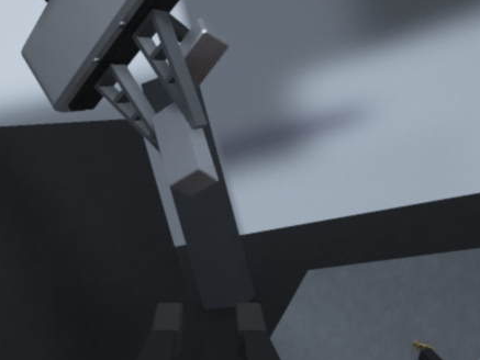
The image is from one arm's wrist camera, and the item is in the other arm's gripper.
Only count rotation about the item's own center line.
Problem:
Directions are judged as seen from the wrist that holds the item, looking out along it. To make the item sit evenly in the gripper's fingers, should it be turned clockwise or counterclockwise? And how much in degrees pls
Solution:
16° clockwise
